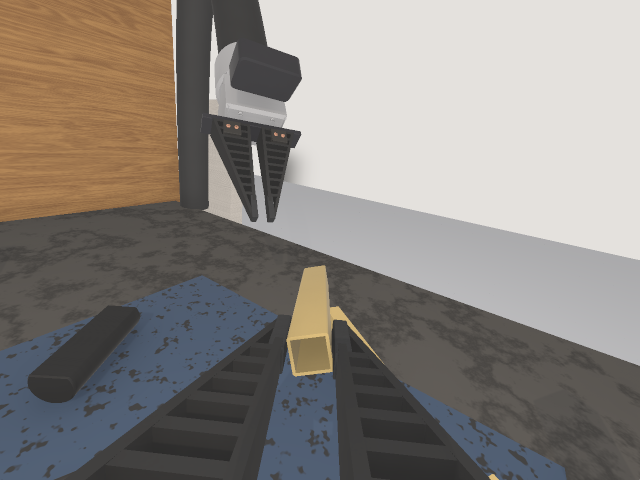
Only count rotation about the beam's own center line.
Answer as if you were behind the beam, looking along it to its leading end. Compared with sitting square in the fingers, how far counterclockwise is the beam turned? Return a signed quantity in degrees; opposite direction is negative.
13.6

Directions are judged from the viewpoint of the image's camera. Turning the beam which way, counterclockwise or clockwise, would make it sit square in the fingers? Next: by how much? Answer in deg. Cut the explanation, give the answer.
Clockwise, 13.6°
